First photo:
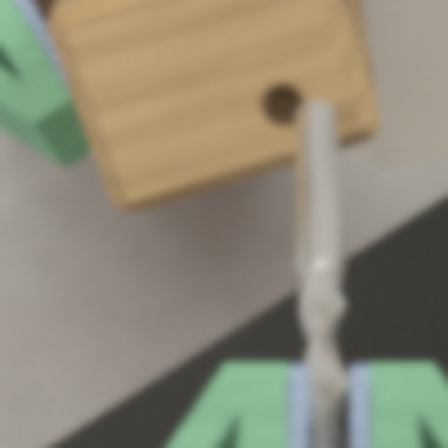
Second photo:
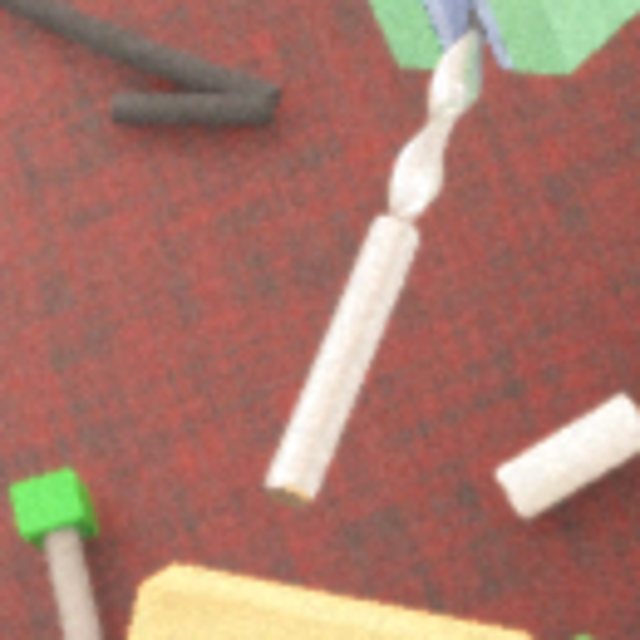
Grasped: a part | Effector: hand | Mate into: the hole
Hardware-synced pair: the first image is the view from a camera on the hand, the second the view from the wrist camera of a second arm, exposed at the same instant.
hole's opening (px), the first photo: (283, 107)
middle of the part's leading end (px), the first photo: (315, 114)
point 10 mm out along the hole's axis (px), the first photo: (282, 140)
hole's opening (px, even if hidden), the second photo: (309, 609)
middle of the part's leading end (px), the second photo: (286, 497)
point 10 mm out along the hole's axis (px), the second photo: (341, 464)
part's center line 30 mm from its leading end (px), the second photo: (432, 145)
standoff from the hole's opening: 7.1 mm
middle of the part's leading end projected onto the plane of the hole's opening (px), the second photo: (263, 600)
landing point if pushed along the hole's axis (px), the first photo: (314, 92)
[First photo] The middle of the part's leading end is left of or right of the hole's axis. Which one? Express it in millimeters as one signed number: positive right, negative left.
2.8
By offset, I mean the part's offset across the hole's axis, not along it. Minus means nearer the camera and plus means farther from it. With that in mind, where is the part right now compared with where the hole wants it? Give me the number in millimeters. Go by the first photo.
-1.3 mm
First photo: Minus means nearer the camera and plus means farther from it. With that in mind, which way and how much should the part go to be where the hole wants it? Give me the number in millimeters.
+1.3 mm
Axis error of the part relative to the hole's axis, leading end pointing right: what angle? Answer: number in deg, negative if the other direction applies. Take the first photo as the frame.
0
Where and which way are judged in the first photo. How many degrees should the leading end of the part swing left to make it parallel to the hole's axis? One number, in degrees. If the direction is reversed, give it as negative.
0
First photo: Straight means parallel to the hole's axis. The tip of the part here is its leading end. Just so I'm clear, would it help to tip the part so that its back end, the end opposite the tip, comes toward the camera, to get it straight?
Yes
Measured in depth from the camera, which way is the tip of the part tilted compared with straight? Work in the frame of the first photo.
Toward the camera
